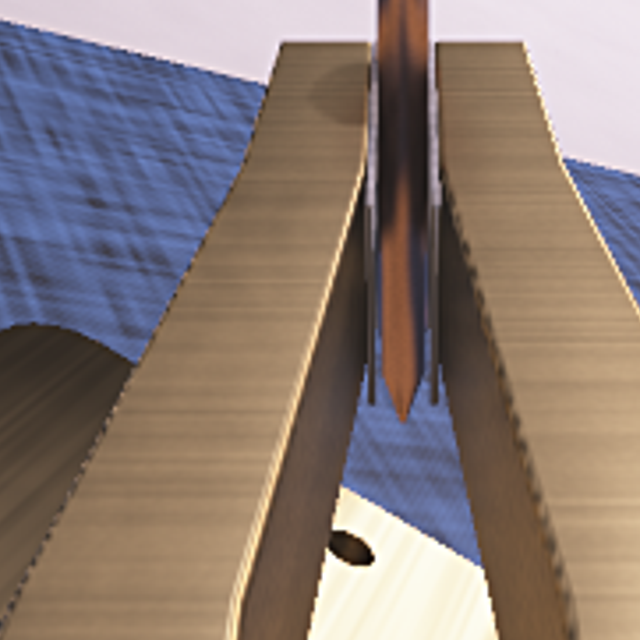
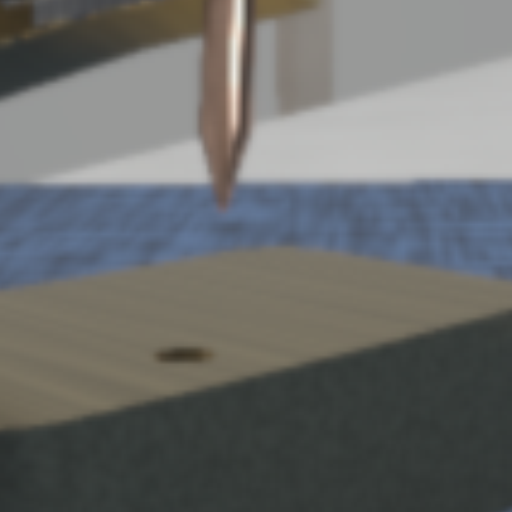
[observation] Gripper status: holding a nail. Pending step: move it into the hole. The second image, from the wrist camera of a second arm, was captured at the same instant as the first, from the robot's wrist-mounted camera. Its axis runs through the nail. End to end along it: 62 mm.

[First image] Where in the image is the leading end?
(403, 420)
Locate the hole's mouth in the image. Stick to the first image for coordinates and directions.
(350, 548)
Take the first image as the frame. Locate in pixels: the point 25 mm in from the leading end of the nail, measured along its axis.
(403, 248)
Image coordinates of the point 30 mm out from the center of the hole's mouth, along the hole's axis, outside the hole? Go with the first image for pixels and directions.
(457, 340)
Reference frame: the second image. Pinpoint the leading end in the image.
(222, 210)
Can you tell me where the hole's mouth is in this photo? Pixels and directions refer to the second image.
(183, 355)
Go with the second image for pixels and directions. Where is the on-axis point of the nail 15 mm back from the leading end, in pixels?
(227, 71)
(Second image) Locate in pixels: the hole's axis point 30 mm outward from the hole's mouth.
(176, 63)
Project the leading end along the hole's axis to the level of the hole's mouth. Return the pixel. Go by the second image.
(225, 360)
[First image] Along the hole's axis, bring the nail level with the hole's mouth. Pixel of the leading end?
(350, 523)
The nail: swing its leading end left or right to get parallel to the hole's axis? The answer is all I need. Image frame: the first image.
Left
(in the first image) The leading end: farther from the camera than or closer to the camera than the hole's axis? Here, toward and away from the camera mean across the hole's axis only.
Farther
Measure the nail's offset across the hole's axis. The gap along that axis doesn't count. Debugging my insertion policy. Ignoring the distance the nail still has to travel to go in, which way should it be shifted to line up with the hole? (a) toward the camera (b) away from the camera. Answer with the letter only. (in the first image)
a
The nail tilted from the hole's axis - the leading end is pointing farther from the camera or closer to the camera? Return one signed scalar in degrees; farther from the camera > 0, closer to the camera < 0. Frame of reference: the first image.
18
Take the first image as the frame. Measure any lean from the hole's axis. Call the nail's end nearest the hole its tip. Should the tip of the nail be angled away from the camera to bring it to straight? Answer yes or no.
no
